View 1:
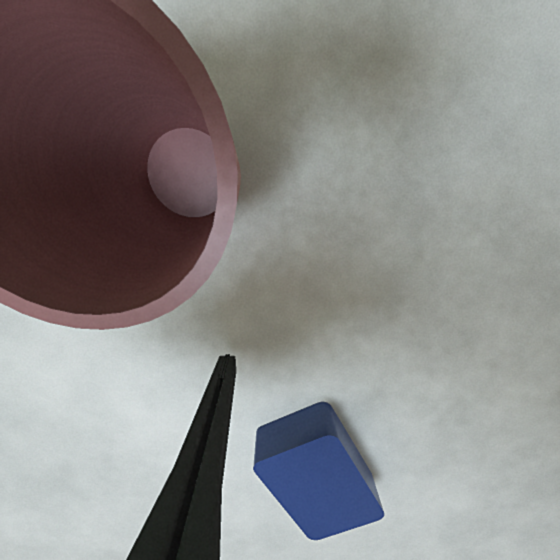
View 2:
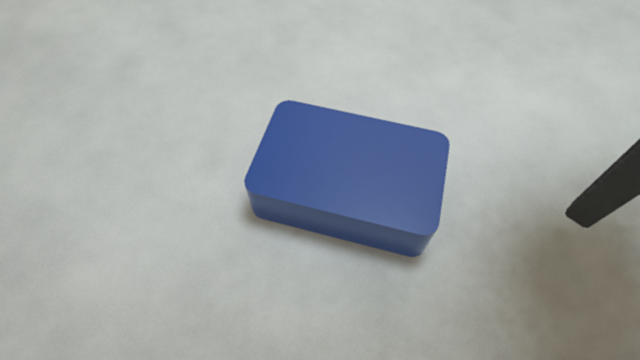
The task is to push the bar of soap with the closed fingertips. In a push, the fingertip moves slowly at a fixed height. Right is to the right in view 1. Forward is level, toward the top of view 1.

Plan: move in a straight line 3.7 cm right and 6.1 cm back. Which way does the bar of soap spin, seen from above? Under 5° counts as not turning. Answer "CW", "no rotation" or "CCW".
no rotation

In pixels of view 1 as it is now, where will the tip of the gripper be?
[297, 447]

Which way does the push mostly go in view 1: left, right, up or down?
down

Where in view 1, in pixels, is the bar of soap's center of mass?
[319, 472]

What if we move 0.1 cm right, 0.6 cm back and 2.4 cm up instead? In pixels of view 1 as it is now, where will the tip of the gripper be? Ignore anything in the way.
[222, 406]

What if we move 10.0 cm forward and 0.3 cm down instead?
[213, 147]

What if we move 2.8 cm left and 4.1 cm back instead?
[183, 422]
